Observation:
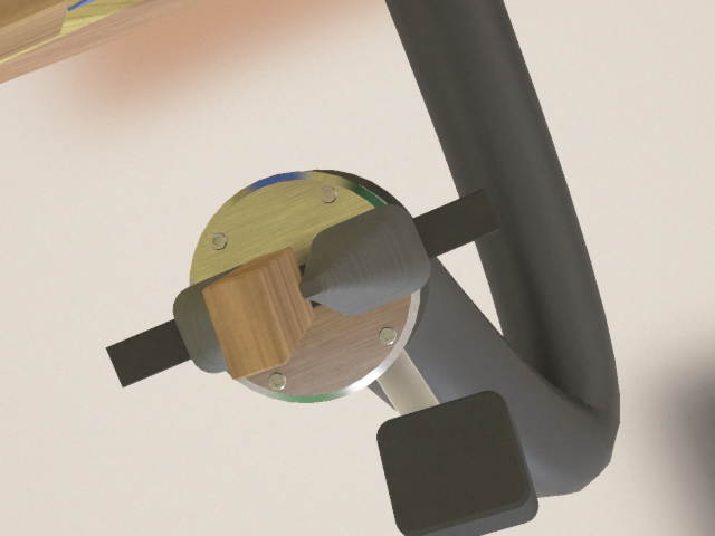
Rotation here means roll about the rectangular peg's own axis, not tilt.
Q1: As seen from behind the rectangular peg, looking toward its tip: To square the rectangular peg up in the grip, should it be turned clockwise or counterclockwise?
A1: Clockwise
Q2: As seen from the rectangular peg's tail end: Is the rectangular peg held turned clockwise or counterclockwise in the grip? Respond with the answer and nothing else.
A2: Counterclockwise
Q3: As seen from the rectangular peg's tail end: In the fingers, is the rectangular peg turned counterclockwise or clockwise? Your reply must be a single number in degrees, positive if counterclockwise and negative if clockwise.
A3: +5
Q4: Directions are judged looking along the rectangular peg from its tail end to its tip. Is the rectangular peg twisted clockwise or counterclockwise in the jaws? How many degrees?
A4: Counterclockwise, 5°
